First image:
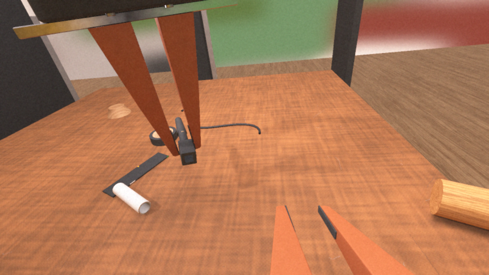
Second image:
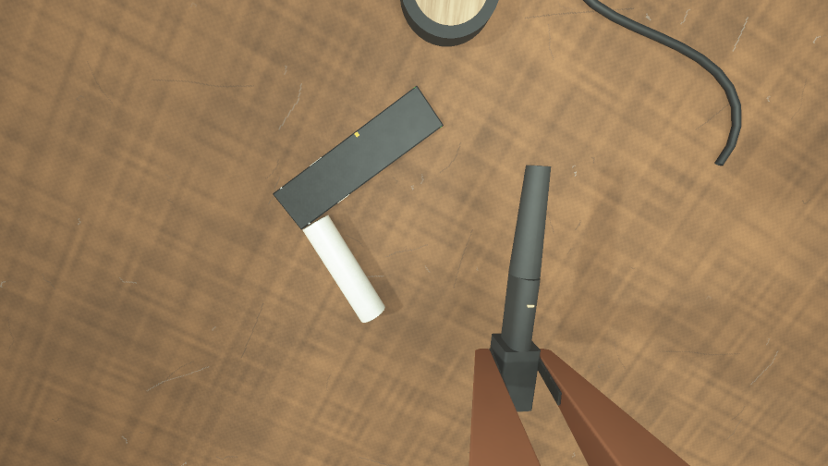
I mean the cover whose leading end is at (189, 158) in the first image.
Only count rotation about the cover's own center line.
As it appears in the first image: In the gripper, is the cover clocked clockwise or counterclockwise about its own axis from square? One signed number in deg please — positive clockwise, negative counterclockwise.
10

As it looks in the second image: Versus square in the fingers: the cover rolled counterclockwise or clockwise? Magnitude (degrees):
Counterclockwise, 10°

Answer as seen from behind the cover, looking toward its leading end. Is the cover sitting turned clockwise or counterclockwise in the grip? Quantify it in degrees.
Counterclockwise, 10°

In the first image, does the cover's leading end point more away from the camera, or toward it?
Toward

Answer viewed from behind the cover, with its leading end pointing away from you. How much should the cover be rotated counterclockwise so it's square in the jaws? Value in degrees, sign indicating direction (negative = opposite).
-10
